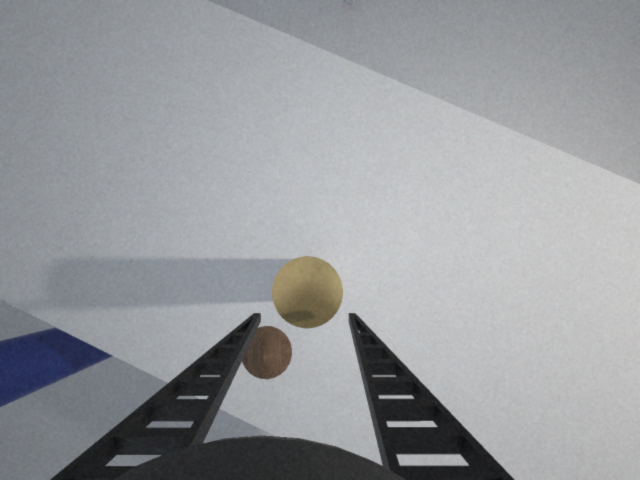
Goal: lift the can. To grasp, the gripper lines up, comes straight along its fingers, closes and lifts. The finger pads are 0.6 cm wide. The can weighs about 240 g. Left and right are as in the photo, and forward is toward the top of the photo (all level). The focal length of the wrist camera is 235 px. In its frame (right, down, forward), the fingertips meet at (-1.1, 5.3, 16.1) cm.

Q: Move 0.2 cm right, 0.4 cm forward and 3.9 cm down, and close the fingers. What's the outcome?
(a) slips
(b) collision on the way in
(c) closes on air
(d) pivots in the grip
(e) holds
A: e

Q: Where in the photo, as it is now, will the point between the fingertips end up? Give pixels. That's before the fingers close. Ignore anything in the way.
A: (309, 301)

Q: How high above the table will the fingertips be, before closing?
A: 10.7 cm
